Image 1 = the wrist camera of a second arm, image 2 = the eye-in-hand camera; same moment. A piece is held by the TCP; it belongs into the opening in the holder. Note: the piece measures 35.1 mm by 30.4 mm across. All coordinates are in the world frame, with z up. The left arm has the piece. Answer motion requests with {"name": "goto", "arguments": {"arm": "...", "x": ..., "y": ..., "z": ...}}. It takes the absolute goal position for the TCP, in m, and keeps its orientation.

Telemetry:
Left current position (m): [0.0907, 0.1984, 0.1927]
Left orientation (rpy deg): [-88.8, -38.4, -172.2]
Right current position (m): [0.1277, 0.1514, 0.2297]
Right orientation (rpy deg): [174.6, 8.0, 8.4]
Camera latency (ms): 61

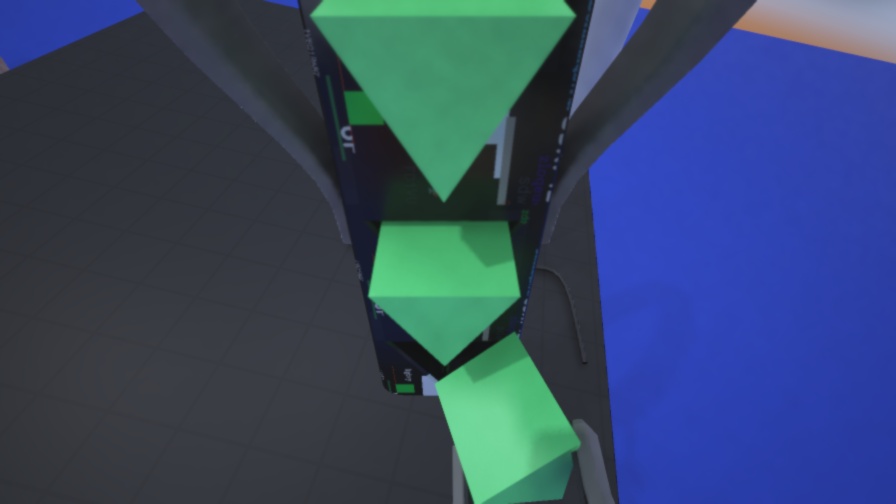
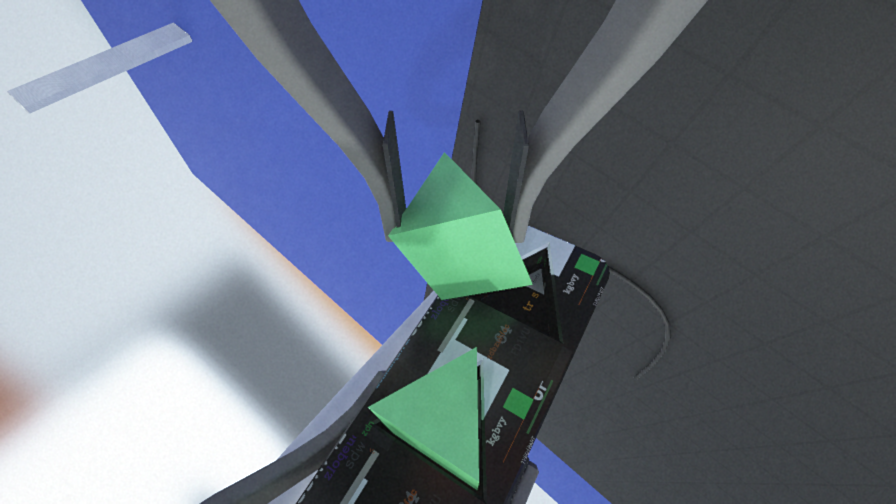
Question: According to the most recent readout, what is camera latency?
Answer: 61 ms
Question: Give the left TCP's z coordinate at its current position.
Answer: 0.1927
